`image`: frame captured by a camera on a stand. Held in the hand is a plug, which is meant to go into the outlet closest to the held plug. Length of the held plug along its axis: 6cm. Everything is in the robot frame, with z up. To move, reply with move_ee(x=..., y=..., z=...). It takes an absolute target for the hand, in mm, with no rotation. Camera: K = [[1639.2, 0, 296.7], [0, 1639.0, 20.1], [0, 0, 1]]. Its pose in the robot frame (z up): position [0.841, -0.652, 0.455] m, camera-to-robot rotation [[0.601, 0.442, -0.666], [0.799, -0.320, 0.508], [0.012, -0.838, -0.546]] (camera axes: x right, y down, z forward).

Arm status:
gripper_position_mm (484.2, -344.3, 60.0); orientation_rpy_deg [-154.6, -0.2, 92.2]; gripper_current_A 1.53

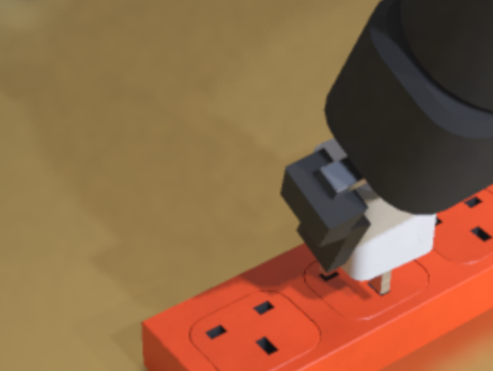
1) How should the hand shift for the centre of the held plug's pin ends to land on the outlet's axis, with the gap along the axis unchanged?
move_ee(x=476.7, y=-338.0, z=60.0)
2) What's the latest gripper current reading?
1.53 A
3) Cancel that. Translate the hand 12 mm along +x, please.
move_ee(x=496.2, y=-344.3, z=60.0)
